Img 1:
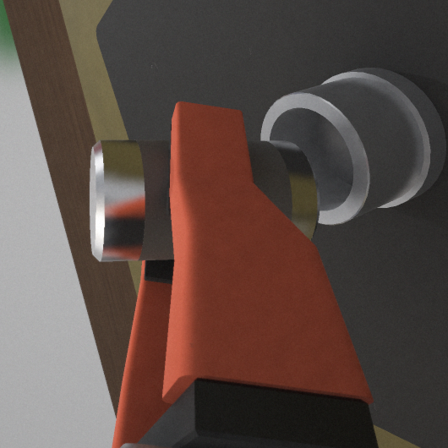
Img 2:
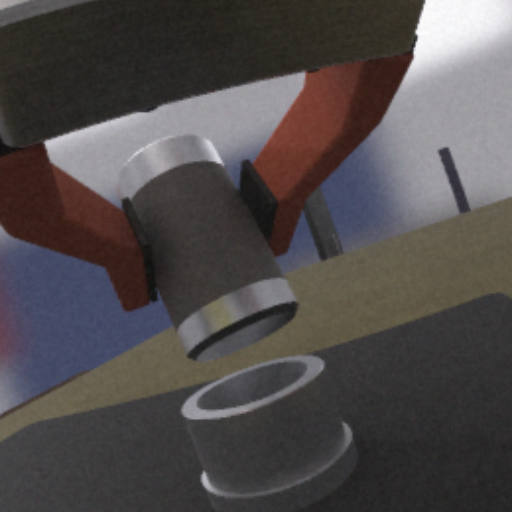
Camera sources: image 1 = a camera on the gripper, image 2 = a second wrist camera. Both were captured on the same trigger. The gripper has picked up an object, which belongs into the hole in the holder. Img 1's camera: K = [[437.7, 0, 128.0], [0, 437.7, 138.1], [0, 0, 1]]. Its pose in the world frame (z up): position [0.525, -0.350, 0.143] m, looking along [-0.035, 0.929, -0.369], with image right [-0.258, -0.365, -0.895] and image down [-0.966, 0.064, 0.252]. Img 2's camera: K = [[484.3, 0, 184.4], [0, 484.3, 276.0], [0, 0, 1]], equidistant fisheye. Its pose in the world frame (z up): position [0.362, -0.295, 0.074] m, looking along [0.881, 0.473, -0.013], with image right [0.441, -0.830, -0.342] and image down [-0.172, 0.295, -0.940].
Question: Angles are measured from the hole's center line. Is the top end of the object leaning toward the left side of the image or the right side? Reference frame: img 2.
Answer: Left side

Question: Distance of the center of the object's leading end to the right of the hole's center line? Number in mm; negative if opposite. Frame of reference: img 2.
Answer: 3.2

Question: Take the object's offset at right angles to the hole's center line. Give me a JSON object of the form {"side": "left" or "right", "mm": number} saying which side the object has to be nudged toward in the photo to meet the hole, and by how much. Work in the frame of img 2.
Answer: {"side": "left", "mm": 3.2}

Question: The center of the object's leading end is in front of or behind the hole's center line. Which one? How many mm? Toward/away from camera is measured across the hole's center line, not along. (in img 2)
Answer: 10.2 mm in front

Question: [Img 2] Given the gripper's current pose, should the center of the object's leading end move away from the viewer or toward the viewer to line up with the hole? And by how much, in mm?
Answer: 10.2 mm away

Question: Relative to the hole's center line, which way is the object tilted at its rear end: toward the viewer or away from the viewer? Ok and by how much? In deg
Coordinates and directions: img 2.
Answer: 19.8° away

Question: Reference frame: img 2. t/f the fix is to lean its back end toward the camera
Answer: true
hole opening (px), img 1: (306, 159)
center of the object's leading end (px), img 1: (291, 197)
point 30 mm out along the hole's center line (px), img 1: (237, 184)
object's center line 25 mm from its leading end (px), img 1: (215, 198)
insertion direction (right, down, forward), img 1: [0.89, -0.25, 0.37]
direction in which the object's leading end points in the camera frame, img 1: [0.99, 0.01, 0.14]
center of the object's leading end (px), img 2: (246, 337)
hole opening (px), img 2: (251, 384)
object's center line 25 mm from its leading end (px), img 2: (211, 264)
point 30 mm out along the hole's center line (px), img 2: (219, 294)
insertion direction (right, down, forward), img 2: [0.34, 0.94, 0.01]
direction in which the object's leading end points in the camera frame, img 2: [0.39, 0.86, -0.33]
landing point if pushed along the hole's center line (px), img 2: (264, 389)
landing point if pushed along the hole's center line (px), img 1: (328, 182)

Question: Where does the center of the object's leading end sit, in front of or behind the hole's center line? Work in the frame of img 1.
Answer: in front
